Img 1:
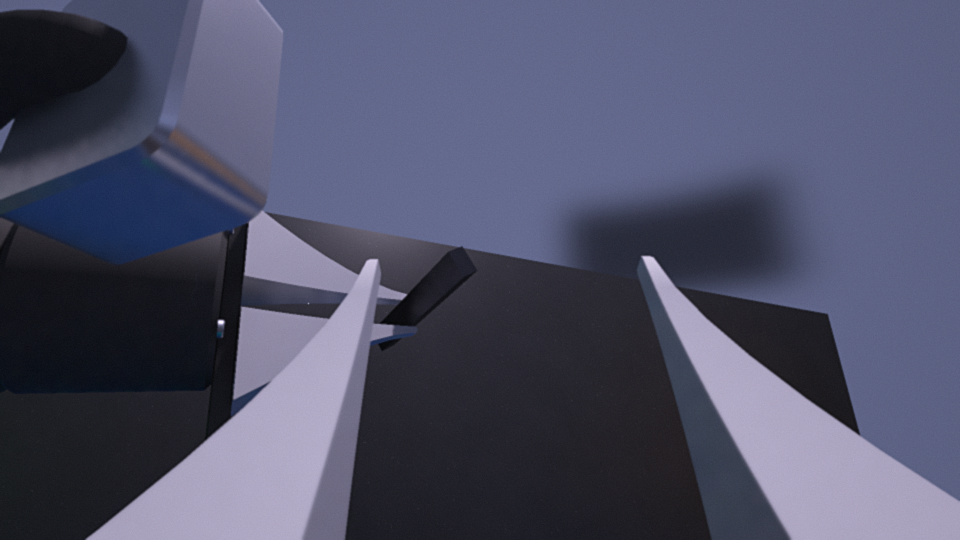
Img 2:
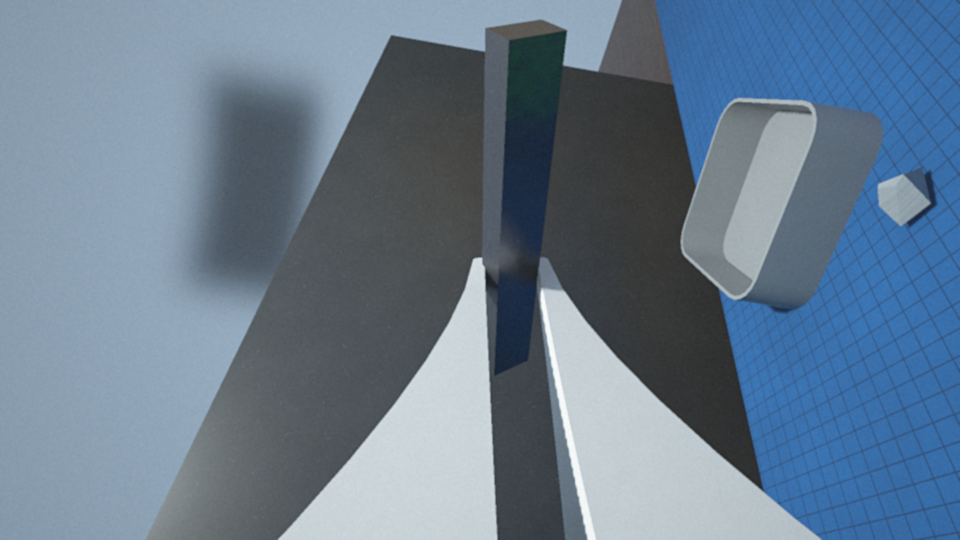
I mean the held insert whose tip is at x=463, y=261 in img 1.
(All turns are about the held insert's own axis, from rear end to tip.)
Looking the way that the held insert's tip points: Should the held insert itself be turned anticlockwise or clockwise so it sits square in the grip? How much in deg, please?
28° anticlockwise
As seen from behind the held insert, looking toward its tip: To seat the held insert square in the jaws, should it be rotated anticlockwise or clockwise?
Anticlockwise
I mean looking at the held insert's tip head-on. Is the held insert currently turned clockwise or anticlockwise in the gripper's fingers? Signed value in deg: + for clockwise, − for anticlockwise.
-28
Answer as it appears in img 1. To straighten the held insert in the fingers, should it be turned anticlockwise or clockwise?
Clockwise
